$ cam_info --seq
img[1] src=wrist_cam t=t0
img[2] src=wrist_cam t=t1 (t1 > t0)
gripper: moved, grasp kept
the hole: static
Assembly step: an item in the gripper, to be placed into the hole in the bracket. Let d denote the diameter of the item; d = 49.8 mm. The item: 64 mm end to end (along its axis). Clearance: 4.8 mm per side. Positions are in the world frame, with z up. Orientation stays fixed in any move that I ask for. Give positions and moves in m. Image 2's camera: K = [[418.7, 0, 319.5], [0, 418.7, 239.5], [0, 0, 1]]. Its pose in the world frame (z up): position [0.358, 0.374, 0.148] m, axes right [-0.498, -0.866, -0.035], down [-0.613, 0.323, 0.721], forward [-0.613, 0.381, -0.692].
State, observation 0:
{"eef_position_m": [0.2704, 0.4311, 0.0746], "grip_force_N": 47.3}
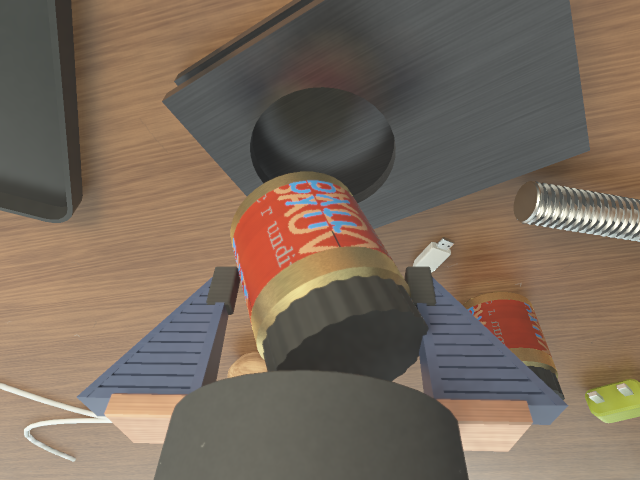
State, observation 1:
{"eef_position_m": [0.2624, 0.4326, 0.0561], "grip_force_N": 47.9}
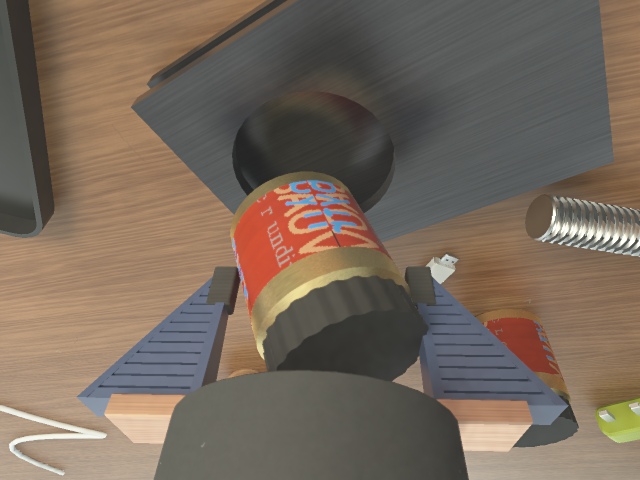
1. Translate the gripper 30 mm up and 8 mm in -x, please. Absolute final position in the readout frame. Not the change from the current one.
[0.2544, 0.4326, 0.0861]
